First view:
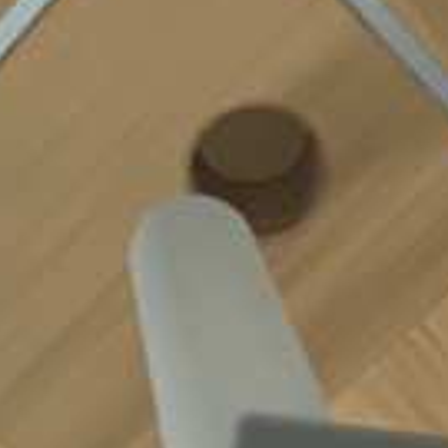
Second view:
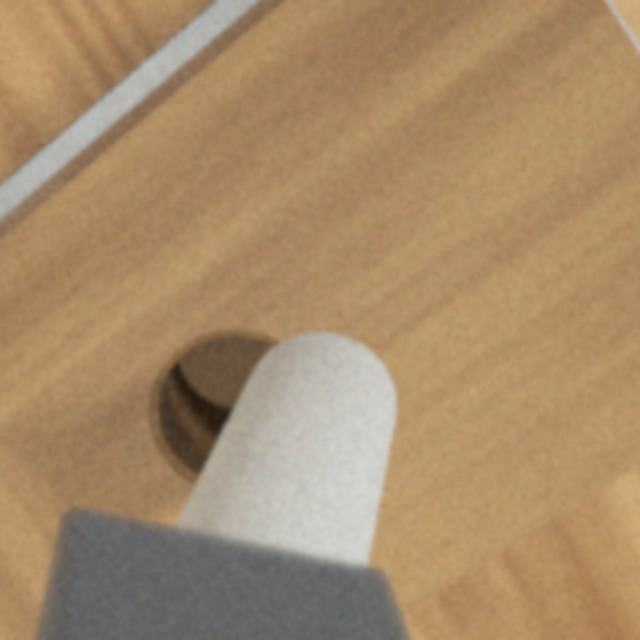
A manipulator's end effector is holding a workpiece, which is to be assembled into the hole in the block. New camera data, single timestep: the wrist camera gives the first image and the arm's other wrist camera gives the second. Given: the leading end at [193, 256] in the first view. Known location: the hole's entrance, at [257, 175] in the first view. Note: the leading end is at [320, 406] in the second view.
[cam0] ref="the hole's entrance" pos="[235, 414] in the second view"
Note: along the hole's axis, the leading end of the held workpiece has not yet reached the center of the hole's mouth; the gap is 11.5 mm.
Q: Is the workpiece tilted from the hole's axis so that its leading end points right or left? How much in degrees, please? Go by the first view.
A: 7° left
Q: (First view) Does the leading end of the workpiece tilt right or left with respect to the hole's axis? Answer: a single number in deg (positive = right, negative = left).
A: -7
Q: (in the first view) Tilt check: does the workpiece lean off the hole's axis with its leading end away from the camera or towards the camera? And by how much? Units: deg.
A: 1° towards
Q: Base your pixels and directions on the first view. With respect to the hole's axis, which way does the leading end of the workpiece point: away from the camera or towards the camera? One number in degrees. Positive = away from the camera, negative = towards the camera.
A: -1
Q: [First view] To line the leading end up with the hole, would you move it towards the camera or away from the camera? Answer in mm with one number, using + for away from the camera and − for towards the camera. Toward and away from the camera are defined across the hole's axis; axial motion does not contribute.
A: -6
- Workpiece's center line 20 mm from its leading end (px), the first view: [214, 325]
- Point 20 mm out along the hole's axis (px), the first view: [264, 229]
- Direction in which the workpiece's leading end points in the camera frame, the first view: [-0.21, -0.51, 0.83]
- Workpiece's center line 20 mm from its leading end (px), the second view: [295, 479]
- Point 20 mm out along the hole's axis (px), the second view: [225, 487]
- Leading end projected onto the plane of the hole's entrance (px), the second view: [319, 369]
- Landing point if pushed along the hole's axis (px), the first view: [193, 223]
